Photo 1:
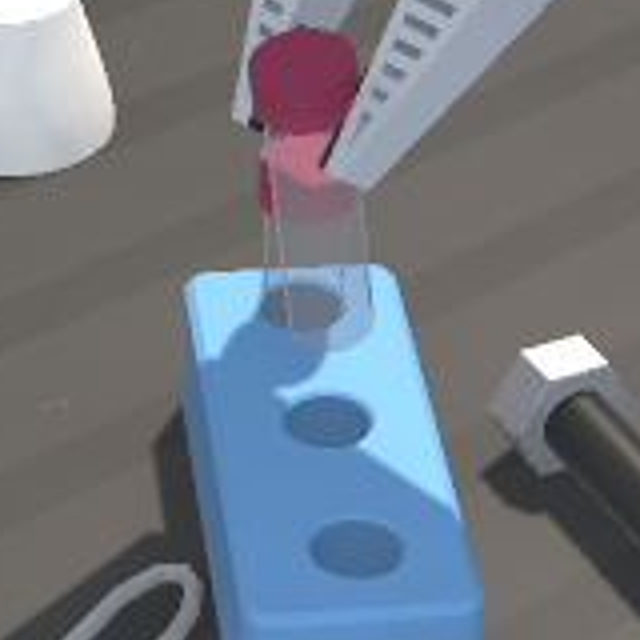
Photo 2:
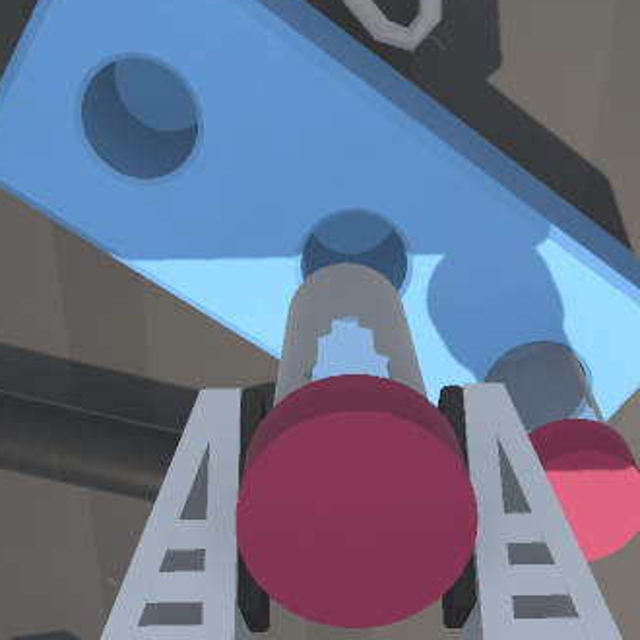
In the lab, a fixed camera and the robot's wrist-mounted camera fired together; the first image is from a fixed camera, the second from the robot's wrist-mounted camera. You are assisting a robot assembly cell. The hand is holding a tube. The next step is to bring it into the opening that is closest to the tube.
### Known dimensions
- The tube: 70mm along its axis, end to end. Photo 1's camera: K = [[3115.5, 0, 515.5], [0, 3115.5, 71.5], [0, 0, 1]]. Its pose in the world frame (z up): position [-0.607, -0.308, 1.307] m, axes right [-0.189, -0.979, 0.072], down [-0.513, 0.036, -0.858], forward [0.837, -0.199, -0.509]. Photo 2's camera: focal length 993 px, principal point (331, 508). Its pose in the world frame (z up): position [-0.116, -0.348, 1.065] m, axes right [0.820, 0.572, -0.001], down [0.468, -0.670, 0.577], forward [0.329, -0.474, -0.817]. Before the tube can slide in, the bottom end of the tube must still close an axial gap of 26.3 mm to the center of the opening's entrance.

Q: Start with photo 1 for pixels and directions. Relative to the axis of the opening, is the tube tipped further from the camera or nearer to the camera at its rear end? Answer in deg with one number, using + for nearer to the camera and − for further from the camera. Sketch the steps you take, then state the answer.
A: Tip at (332, 325)
50 mm back along its center line: (311, 141)
If it were straight, that would be at (342, 124)
The difference has a component of 15.6 px nearer to the camera
At about 2.63 px/mm, that's 15.6 / 2.63 = 5.9 mm
Its rear end leans asin(5.9 / 50) = 7° that way, so its tip points further from the camera
Final answer: +7
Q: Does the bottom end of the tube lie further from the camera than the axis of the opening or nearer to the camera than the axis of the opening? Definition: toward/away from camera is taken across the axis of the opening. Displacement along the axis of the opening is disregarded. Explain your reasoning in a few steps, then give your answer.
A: Photo 1: tip at (332, 325), opening at (327, 418)
Photo 2: tip at (346, 321), opening at (354, 267)
Let g be the gap along the axis, d the offset away from photo 1's camera, and s the offset to the right in photo 1
s ≈ 0.0 mm
In photo 1 it looks 19.4 mm out along the axis: 0.8 g + 0.6 d = 19.4
In photo 2 it looks -1.6 mm across the axis (right is positive): 0.67 d - 0.74 s = -1.6
Solving: g = 26.0 mm, d = -2.4 mm
Final answer: nearer
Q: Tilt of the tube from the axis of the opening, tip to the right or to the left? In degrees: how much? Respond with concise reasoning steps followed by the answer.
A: Tip at (332, 325)
50 mm back along its center line: (311, 141)
If it were straight, that would be at (342, 124)
The difference has a component of 30.2 px to the left
At about 4.97 px/mm, that's 30.2 / 4.97 = 6.1 mm
Its rear end leans asin(6.1 / 50) = 7° that way, so its tip points to the right
Final answer: right, 7°
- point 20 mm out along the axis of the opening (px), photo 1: (331, 343)
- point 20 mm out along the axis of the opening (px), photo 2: (356, 314)
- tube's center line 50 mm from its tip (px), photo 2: (352, 441)
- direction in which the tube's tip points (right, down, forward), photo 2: [0.00, -0.43, 0.90]
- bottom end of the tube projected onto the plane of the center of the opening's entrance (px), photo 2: (344, 257)
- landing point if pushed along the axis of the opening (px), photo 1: (327, 425)
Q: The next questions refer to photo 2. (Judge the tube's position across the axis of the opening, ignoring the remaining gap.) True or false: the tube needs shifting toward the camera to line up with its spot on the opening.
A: False
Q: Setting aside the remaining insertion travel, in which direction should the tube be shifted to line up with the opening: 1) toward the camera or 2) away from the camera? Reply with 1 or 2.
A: 2
